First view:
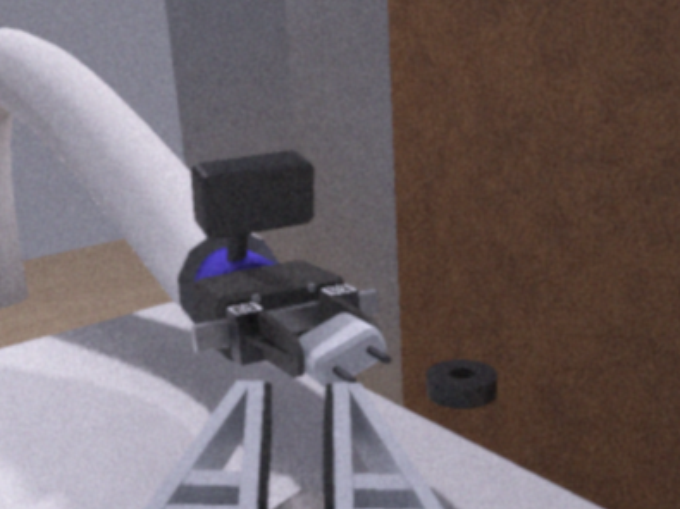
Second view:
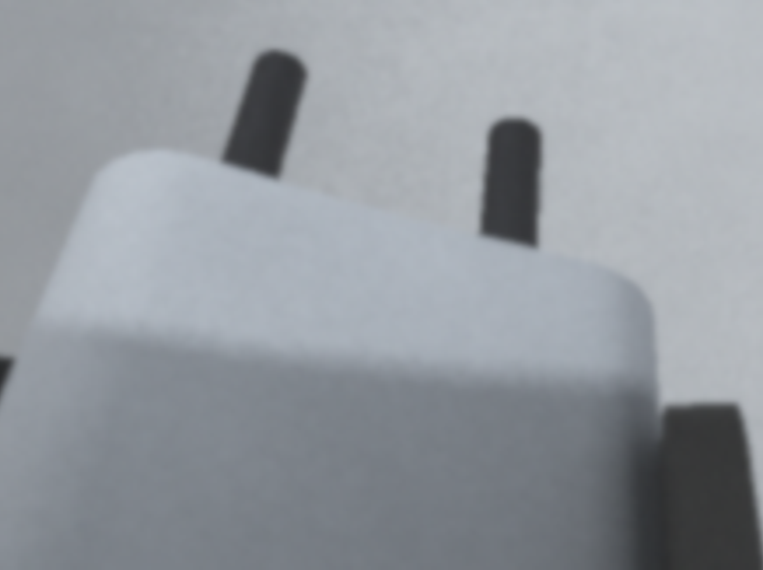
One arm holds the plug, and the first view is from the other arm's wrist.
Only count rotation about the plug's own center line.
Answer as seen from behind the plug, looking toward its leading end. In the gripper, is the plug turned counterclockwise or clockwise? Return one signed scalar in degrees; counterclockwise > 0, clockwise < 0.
-18

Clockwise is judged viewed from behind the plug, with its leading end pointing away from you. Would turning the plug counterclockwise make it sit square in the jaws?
Yes

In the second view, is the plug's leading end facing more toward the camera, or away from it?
Away

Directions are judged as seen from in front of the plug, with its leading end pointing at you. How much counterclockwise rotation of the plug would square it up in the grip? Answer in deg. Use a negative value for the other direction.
-18
